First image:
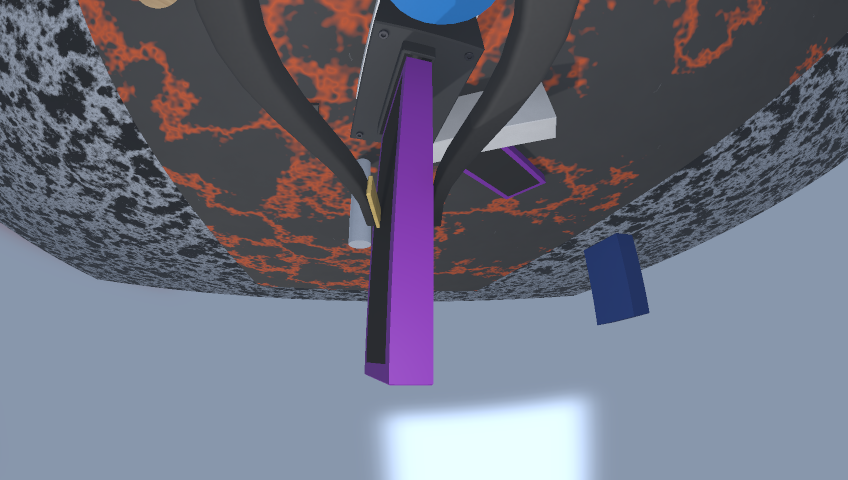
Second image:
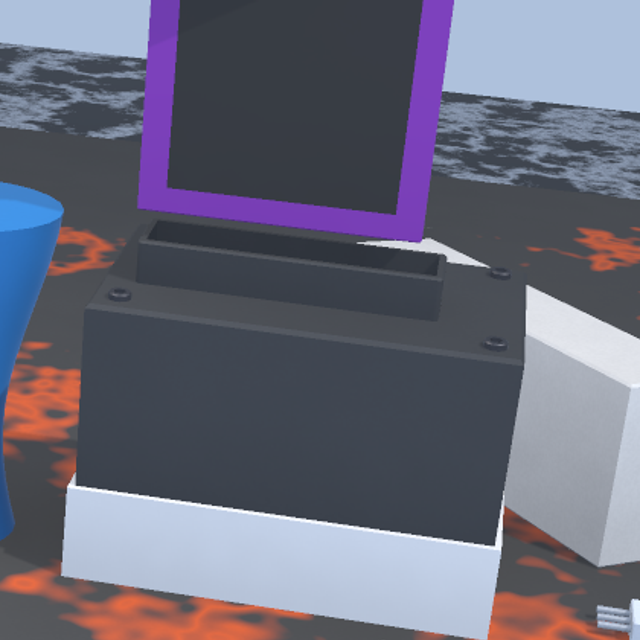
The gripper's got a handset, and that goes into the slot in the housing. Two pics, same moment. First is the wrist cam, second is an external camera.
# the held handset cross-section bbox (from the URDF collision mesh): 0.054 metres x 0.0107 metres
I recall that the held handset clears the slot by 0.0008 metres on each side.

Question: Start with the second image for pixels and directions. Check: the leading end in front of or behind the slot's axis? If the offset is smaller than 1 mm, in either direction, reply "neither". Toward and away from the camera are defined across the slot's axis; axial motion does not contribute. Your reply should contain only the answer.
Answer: neither
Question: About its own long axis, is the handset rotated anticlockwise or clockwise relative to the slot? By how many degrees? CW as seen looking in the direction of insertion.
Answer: anticlockwise, 0.7°
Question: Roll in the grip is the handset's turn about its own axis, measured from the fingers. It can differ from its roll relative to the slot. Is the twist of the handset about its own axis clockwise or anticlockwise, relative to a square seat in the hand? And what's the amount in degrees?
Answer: clockwise, 16.4°
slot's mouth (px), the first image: (402, 100)
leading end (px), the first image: (403, 103)
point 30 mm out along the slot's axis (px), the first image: (398, 146)
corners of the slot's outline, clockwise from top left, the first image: (404, 53), (432, 59), (400, 138), (379, 134)
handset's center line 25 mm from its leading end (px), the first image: (400, 143)
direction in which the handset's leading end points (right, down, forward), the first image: [0.01, -0.92, 0.38]
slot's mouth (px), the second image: (293, 247)
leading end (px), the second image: (281, 218)
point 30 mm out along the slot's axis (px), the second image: (309, 93)
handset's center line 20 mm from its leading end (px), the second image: (291, 115)
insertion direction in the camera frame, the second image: [-0.07, 0.90, 0.43]
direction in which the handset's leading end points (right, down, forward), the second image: [-0.07, 0.90, 0.43]
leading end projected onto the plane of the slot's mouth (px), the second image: (278, 245)
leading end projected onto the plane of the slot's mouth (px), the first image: (404, 96)
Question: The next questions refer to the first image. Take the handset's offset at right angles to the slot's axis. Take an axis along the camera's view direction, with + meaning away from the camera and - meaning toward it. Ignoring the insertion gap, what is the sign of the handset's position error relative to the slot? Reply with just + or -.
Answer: -
